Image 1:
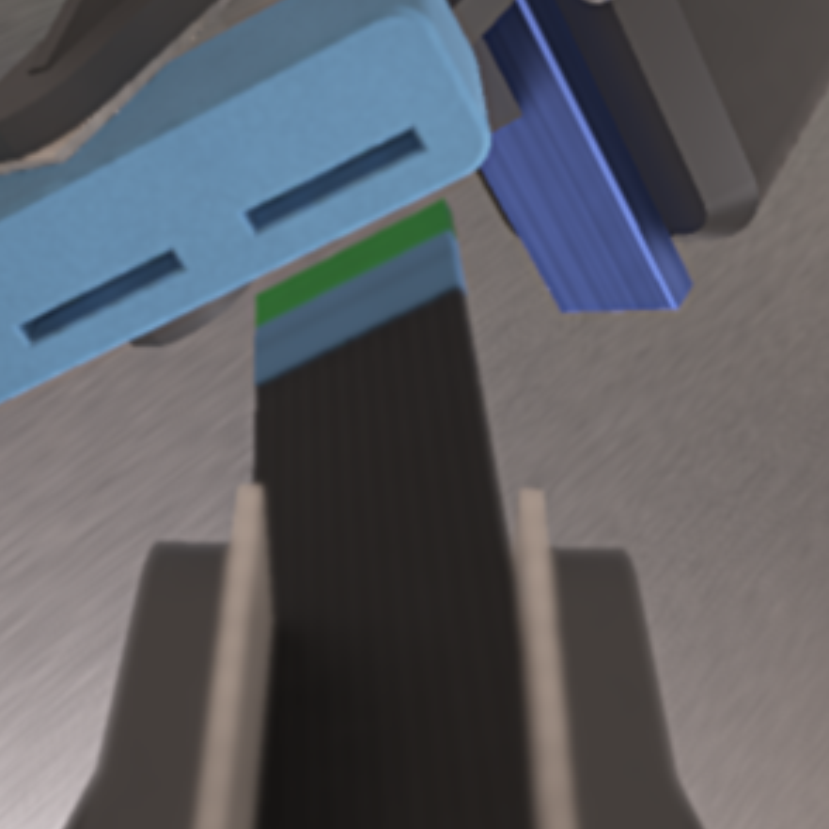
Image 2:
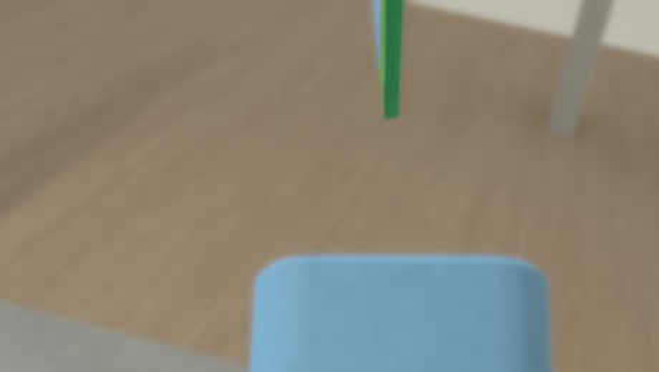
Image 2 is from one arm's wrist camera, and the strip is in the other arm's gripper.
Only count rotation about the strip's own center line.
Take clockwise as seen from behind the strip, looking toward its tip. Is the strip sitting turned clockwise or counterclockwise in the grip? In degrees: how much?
30° counterclockwise

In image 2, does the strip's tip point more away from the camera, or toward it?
Toward
